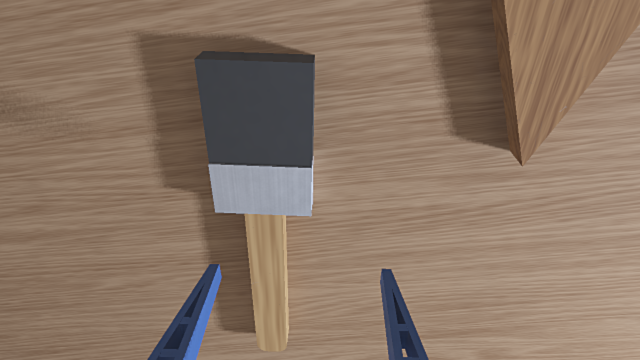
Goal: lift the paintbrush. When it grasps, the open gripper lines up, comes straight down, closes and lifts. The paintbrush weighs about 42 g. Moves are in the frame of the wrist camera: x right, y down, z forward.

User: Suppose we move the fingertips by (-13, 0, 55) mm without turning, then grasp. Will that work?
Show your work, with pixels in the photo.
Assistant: Open fingertips: (221, 245) and (336, 248)
Their height above the table: 15 mm
Way in: clear.
Between the pads: nothing. They close 3 mm short of it.
Answer: No.

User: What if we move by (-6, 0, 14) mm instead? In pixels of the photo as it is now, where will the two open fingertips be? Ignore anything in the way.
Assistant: (215, 262) and (360, 266)

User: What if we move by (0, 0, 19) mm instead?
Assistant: (232, 260) and (373, 264)
